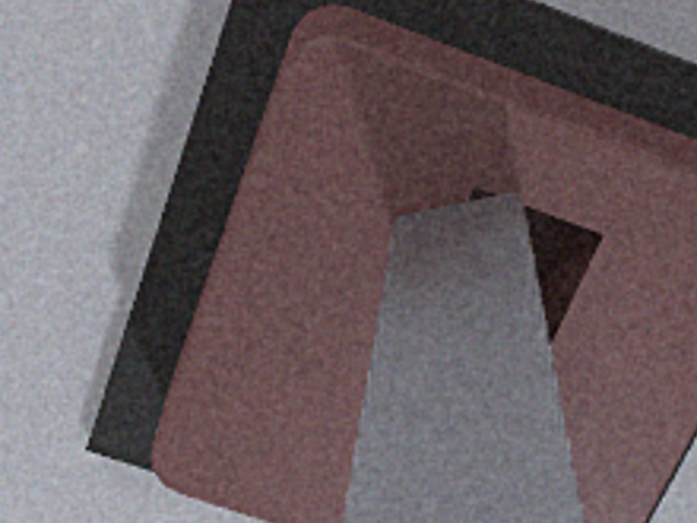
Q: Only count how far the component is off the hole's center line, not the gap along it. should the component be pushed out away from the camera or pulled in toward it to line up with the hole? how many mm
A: pushed out away from the camera, 4.0 mm

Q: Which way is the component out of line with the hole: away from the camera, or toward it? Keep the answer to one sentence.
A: It is out of line toward the camera.

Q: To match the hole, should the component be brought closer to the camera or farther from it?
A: Farther

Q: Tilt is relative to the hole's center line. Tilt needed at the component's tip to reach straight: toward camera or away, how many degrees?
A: Toward, 6°

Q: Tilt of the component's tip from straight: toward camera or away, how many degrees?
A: Away, 6°

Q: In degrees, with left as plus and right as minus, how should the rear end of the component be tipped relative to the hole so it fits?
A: -2°

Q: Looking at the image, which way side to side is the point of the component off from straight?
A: Right

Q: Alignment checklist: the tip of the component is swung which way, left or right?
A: right

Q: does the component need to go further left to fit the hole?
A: no

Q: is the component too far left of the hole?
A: yes

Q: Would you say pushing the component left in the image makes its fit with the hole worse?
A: Yes

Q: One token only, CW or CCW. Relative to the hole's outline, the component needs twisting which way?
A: CW

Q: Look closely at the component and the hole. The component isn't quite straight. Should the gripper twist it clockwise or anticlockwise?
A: clockwise
